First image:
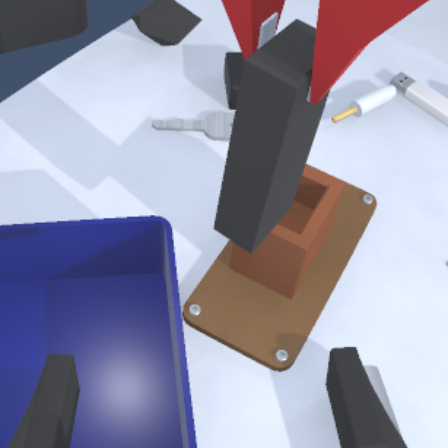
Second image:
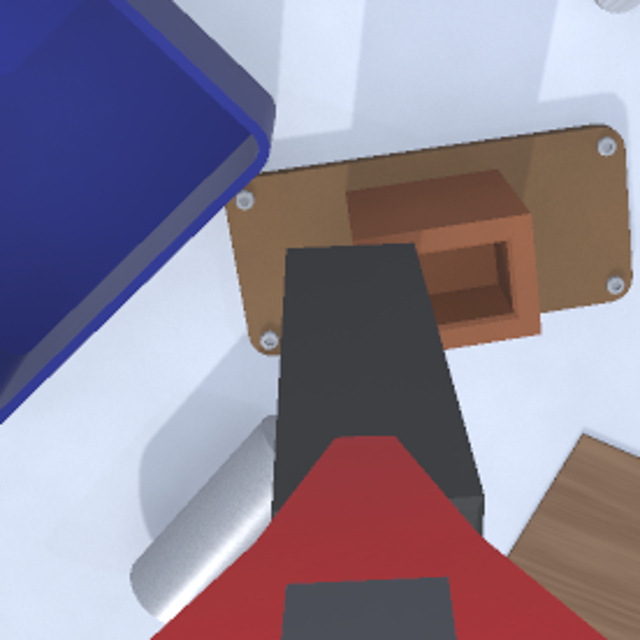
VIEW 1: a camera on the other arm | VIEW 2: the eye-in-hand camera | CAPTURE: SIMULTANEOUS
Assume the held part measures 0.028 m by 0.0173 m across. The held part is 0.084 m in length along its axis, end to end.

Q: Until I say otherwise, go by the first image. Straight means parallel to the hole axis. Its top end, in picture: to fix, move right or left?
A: left

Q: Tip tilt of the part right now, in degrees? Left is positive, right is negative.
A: +3°

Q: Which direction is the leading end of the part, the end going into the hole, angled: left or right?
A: left

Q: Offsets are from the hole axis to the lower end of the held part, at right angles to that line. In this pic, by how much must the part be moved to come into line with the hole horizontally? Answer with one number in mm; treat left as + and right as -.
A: -14.2 mm

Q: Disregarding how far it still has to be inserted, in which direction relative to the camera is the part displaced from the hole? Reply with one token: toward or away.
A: toward

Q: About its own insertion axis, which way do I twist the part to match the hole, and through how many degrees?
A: Counterclockwise, through 7 degrees.

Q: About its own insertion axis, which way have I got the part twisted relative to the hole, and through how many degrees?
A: Clockwise, through 7 degrees.

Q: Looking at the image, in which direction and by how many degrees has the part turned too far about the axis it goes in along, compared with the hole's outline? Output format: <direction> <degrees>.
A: clockwise 7
